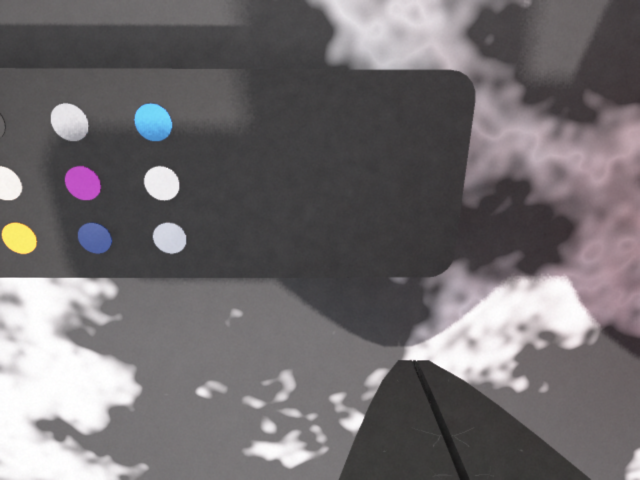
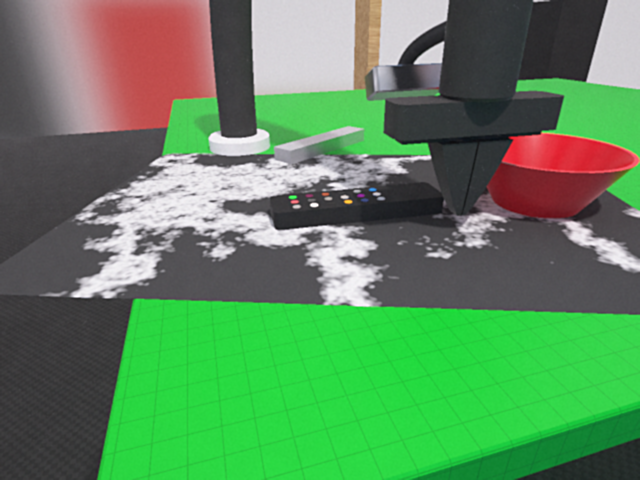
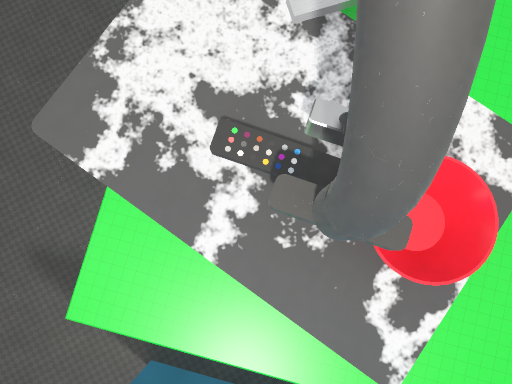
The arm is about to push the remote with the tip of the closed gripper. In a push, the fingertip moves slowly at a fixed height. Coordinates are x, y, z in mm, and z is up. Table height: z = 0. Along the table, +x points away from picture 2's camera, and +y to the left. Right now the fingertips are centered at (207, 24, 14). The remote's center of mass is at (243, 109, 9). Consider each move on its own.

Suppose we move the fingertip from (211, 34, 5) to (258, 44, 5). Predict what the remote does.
It slides, and turns counterclockwise by about 15° (seen from above).

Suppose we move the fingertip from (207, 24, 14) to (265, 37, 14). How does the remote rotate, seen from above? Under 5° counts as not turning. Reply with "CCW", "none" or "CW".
CCW

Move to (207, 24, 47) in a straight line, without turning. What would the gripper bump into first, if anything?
Nothing

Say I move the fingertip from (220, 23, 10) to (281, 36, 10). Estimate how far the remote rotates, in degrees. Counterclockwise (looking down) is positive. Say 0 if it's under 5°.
26

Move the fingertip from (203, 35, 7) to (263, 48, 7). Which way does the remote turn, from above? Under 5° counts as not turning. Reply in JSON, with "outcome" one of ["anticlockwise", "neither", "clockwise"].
{"outcome": "anticlockwise"}

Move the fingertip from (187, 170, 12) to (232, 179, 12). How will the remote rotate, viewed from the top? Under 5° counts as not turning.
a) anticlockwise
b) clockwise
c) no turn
b

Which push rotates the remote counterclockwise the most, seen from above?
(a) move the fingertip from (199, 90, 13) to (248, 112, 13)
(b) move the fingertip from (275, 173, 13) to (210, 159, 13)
(b)

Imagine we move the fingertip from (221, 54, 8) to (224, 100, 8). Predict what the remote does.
It slides along with almost no turn.

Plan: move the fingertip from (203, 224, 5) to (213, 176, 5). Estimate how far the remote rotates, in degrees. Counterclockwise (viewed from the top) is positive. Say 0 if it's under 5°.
0

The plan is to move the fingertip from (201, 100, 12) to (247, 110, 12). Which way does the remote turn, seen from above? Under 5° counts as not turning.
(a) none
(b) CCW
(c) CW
a

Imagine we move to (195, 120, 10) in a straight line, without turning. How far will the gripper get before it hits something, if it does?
All the way

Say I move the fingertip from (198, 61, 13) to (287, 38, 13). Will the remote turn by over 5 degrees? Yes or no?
Yes

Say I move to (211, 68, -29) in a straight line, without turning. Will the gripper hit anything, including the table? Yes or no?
Yes
